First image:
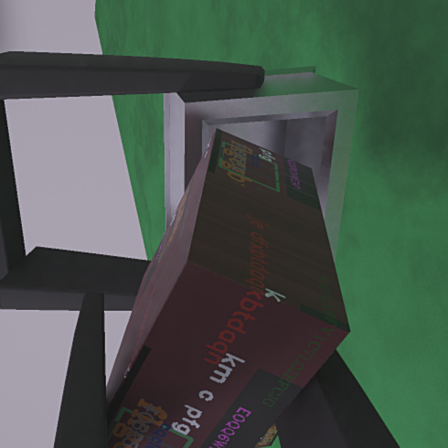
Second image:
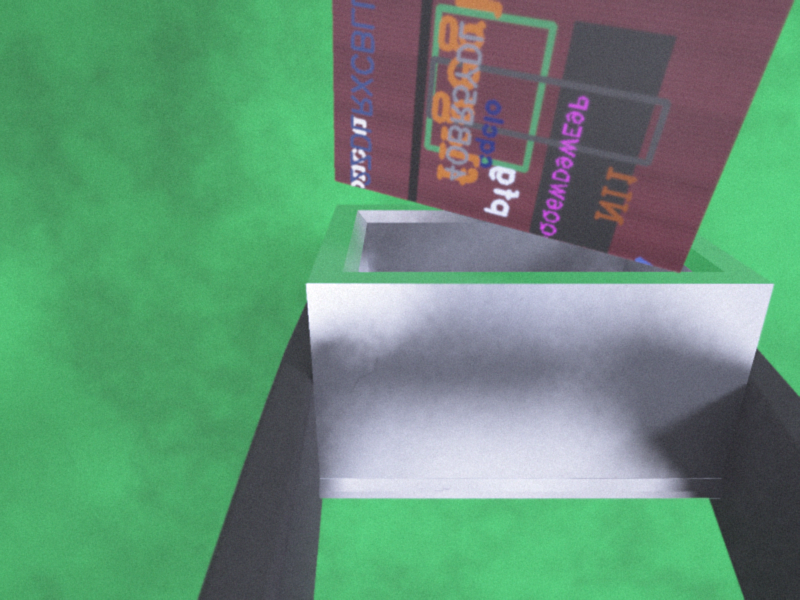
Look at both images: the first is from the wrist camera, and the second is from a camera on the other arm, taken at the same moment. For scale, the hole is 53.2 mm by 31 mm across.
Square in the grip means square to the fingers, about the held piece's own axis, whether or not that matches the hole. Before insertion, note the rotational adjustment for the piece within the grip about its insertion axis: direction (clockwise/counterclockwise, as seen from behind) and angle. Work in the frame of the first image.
Counterclockwise, 18.5°
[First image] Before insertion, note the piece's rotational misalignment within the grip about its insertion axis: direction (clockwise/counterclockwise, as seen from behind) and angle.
Clockwise, 18.5°
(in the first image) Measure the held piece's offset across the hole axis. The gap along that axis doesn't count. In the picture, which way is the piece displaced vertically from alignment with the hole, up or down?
Up
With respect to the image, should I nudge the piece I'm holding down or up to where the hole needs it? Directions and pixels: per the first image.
down
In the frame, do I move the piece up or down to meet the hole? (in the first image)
down
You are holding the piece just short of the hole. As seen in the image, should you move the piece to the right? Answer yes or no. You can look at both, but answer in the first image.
Yes
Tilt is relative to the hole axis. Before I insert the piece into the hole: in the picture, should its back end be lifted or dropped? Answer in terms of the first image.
Lifted
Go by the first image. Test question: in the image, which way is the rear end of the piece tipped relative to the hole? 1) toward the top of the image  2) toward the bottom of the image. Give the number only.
2
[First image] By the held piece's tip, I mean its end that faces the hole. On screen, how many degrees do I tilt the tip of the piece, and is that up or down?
4.3°, down
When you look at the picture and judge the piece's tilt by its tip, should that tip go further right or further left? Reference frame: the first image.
The tip should go further left.
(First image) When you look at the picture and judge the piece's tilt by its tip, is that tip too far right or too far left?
The tip is too far right.
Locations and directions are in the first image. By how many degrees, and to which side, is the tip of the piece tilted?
13.8° to the right
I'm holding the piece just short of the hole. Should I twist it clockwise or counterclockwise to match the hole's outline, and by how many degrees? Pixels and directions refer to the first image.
Counterclockwise, 24.1 degrees.
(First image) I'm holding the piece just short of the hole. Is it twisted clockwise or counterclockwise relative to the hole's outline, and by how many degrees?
Clockwise, 24.1 degrees.
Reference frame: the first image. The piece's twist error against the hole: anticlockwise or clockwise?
The twist error is clockwise.
